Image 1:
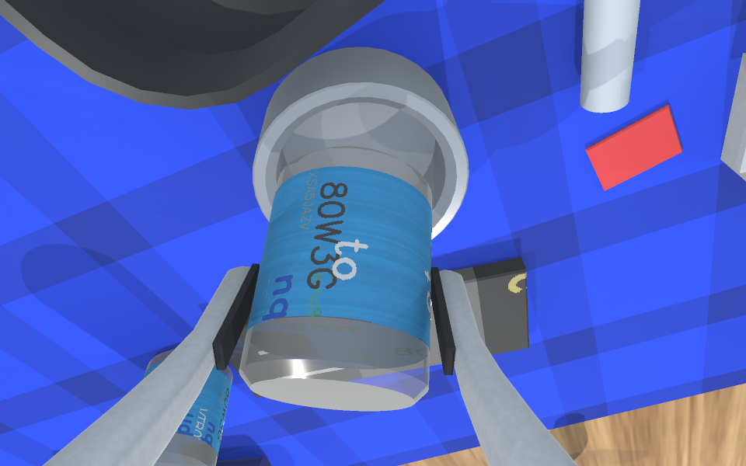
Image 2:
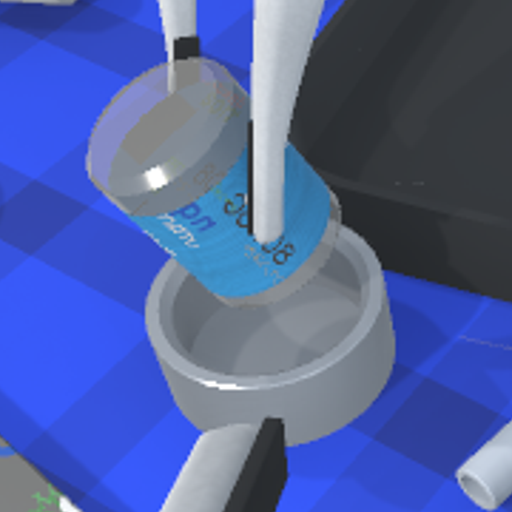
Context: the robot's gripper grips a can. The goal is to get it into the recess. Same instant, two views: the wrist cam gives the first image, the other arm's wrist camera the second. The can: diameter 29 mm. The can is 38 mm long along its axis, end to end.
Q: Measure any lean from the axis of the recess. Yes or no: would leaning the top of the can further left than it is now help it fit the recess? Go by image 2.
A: no
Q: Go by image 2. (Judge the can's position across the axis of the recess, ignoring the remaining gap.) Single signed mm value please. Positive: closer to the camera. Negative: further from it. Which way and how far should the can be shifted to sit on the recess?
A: 2.9
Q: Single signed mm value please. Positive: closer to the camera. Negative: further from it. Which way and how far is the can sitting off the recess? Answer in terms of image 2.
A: -2.9
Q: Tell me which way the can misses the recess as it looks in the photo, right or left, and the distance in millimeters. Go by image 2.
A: Right, 4.8 millimeters
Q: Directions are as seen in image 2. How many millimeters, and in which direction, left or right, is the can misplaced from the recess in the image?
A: 4.8 mm, right
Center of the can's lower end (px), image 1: [355, 188]
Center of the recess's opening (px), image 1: [361, 186]
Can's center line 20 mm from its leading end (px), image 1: [345, 285]
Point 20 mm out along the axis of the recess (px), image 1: [365, 250]
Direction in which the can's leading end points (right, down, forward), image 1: [0.07, -0.87, 0.48]
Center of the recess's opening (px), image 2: [265, 294]
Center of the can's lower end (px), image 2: [278, 248]
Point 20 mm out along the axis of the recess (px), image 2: [243, 219]
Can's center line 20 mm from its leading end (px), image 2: [216, 184]
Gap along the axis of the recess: 8.1 mm
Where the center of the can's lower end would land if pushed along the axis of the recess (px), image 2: [286, 277]
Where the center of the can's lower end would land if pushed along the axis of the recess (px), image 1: [354, 165]
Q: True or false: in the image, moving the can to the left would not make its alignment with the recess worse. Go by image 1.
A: False
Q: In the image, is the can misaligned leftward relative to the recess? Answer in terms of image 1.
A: Yes
